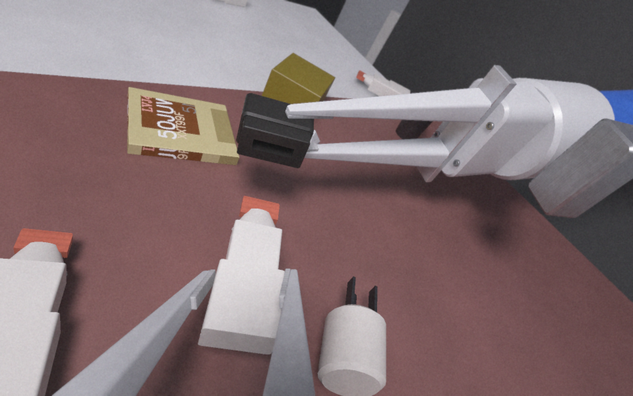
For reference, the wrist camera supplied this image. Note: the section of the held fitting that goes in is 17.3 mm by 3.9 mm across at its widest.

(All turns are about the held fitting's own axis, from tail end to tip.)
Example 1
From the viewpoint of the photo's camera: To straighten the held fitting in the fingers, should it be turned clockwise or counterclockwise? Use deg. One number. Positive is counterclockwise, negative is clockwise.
20

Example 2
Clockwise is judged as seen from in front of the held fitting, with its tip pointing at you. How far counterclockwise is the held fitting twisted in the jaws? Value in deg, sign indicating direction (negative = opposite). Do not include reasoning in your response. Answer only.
20
